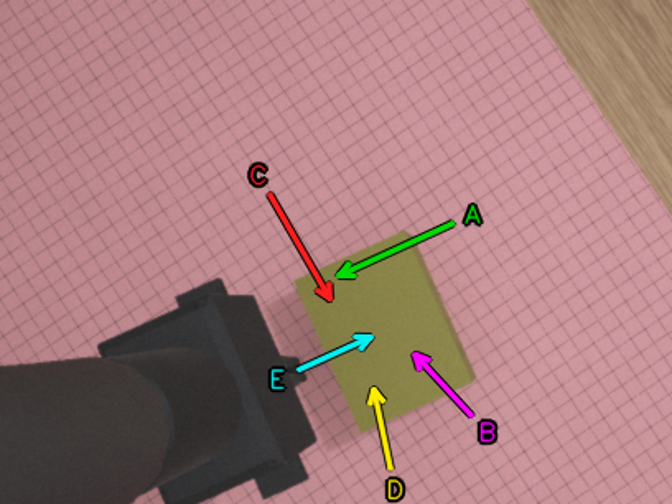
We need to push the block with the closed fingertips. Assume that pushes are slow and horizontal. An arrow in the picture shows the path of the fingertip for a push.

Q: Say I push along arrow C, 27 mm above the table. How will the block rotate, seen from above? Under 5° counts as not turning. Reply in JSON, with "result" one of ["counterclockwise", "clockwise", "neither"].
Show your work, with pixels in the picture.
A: The push goes from [270, 194] to [329, 298].
In the picture, it goes mostly down.
The center of mass is at [388, 330]. Projected to the push's height, it's at [384, 331].
The push's line passes left of the center of mass.
Pushing down, left of the center of mass, turns it counterclockwise.
Answer: {"result": "counterclockwise"}
